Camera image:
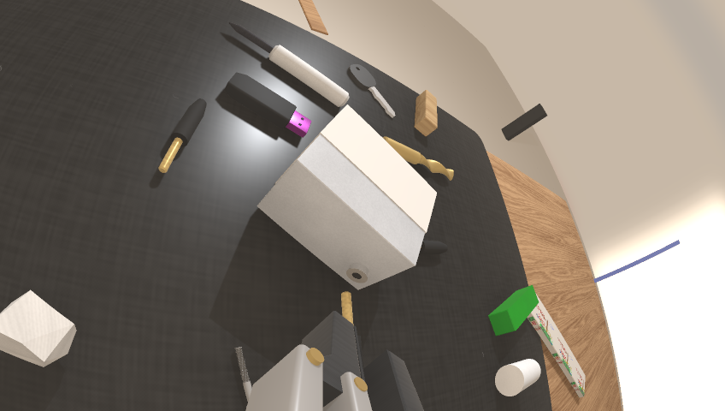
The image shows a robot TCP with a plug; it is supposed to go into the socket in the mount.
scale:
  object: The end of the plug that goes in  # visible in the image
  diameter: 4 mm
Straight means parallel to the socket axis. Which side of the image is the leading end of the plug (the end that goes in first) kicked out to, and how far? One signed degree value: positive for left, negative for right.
26.9°
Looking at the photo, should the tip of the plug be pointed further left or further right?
It should be pointed further right.
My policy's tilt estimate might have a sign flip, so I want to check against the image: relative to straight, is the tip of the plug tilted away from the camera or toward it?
The tip is tilted toward the camera.
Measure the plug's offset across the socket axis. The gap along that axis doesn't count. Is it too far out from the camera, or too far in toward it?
Too far in toward the camera, 6 mm.
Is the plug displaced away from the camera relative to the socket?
No
